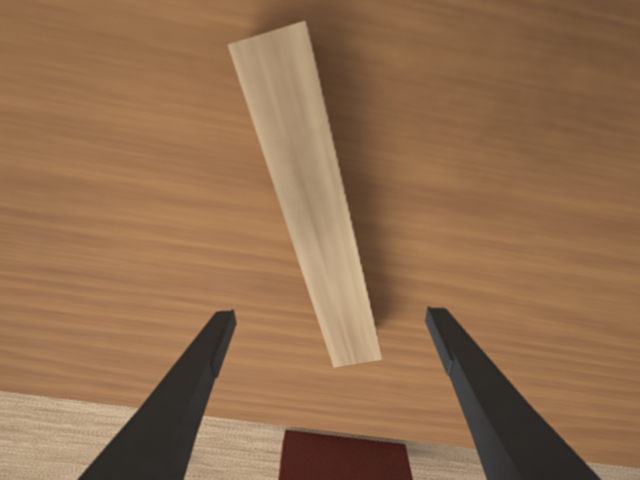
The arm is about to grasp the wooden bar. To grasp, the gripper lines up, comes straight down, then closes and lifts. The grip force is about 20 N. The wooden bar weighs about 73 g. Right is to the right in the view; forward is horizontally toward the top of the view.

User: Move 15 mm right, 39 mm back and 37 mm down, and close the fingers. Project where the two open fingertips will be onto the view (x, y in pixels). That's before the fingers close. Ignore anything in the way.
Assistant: (285, 326) and (424, 324)

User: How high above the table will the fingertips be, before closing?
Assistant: 16 mm

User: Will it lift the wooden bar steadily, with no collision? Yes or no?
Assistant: Yes

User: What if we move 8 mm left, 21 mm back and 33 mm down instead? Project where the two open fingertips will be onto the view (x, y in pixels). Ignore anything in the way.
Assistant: (240, 305) and (388, 303)

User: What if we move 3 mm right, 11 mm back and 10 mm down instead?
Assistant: (250, 320) and (422, 318)

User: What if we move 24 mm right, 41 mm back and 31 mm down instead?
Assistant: (299, 335) and (441, 333)

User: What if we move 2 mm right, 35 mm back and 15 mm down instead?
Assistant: (254, 349) and (410, 347)
